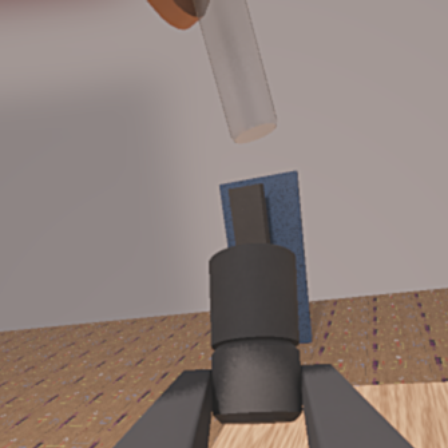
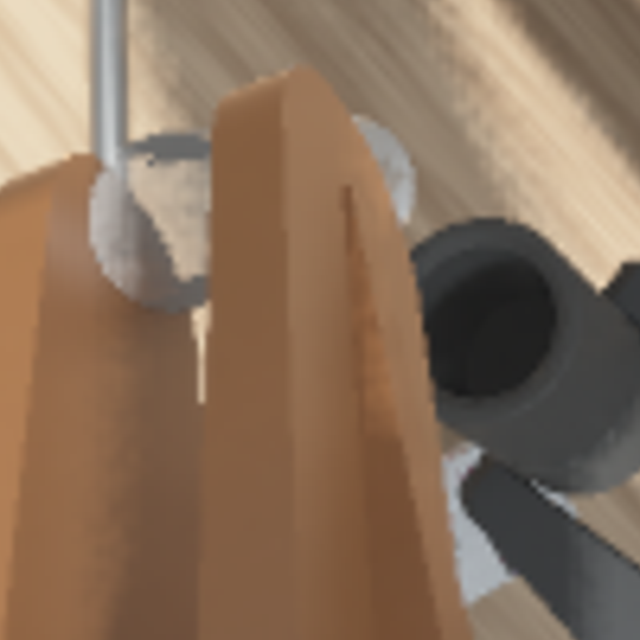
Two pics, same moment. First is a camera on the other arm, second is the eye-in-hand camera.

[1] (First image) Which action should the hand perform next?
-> Swing the grasped test tube's rear end 14° right and 17° farther from the camera, pivoting on its leading end. Move the grasped test tube 0.0017 m left and 0.0022 m closer to the camera. Then push it straight in.
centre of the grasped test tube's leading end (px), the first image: [255, 133]
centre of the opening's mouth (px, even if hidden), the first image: [251, 259]
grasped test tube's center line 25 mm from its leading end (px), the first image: [222, 12]
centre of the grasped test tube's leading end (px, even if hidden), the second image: [349, 185]
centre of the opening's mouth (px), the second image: [477, 318]
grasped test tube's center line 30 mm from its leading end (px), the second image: [221, 211]
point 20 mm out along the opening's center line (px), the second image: [399, 253]
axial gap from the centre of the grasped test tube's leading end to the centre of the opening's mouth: 0.0294 m
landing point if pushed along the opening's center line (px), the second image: [469, 288]
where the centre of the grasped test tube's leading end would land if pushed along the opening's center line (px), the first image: [260, 263]
